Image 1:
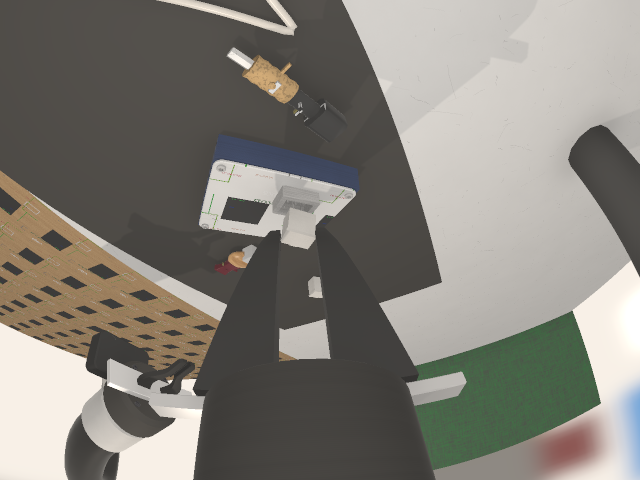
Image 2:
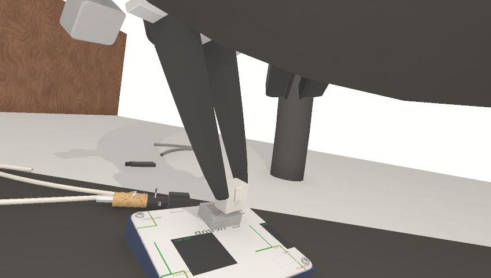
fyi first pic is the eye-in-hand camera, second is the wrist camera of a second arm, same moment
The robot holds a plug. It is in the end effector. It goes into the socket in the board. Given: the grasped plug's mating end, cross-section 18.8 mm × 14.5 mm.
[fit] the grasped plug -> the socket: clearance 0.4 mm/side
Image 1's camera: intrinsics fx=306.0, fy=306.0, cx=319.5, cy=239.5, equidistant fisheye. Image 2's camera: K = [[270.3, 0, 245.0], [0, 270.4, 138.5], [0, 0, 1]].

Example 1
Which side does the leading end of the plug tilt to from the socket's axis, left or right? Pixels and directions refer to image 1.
right
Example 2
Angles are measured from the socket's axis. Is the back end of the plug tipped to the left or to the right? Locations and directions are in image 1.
left
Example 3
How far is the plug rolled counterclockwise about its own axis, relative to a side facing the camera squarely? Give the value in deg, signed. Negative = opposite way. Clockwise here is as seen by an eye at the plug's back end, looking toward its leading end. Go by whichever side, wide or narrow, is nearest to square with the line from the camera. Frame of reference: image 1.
-17.4
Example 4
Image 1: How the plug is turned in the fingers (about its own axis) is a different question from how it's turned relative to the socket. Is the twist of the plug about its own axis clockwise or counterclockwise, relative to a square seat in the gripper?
clockwise
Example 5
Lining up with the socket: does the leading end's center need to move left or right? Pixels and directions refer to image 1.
left
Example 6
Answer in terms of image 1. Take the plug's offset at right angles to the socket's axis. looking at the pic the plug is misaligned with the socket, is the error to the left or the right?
to the right
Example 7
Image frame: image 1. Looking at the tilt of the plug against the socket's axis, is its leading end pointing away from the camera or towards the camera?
away
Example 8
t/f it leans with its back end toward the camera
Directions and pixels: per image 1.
true
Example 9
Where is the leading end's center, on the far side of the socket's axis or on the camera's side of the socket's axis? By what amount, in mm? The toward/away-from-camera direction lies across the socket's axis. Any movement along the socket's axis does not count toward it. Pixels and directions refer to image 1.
far side, 5.9 mm
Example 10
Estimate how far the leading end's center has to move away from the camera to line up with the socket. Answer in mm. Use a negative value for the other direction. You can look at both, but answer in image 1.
-5.9
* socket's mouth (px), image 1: (295, 208)
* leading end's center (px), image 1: (299, 216)
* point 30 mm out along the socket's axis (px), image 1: (296, 248)
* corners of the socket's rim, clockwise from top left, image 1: (286, 200), (313, 205), (304, 216), (278, 211)
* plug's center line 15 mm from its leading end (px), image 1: (298, 234)
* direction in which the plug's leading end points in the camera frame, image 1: [0.03, -0.82, 0.57]
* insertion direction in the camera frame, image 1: [-0.06, -0.90, 0.43]
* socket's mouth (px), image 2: (221, 208)
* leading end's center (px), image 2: (230, 207)
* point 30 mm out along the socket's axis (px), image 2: (230, 173)
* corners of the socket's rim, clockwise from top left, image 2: (205, 204), (226, 202), (236, 212), (215, 215)
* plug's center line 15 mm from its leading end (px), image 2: (231, 189)
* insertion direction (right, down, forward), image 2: [-0.25, 0.94, 0.21]
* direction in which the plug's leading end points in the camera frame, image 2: [-0.08, 0.97, 0.22]
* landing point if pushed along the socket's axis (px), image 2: (229, 211)
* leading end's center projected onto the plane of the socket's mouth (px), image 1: (299, 212)
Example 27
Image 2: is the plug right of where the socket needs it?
yes
